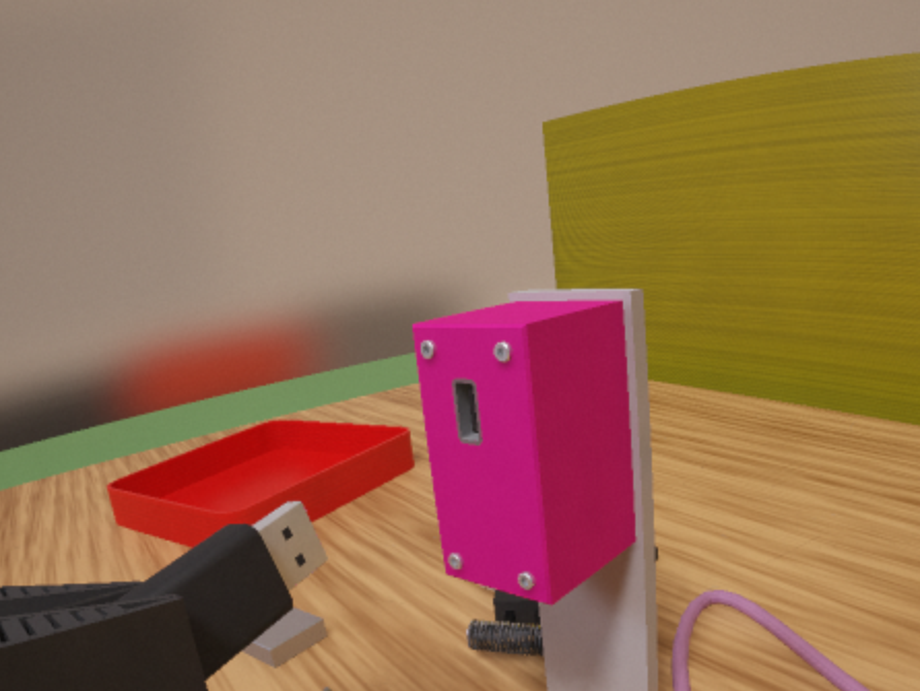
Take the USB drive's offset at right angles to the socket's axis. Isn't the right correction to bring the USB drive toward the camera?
Yes

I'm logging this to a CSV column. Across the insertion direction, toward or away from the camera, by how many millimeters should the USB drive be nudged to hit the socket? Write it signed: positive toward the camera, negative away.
3.2

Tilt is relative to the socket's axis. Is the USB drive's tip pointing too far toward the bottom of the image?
No

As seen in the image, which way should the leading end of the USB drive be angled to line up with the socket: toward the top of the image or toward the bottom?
bottom

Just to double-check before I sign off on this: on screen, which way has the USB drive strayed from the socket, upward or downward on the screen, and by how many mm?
Downward, 9.6 mm

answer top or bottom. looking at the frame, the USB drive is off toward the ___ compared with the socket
bottom

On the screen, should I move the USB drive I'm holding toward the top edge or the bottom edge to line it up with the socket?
top

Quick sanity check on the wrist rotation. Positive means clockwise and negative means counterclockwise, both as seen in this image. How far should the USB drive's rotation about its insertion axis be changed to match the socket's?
11°

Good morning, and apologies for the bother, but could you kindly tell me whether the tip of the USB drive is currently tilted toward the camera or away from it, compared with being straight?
Away
